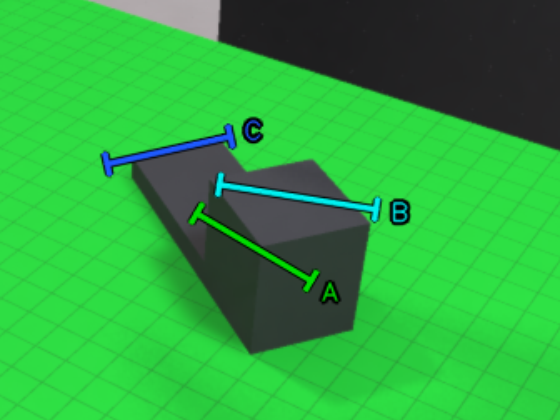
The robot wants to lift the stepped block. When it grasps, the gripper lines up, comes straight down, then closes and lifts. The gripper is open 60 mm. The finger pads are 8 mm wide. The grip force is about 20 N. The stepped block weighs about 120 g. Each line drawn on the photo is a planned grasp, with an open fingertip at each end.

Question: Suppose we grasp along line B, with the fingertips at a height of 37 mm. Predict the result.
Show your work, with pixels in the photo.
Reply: Open fingertips: (219, 184) and (376, 209)
Way in: clear.
The fingers overlap it by 12 mm from their tips.
They meet a corner or a slope.
That's too steep for friction to hold.
Answer: It slips out as the fingers close.
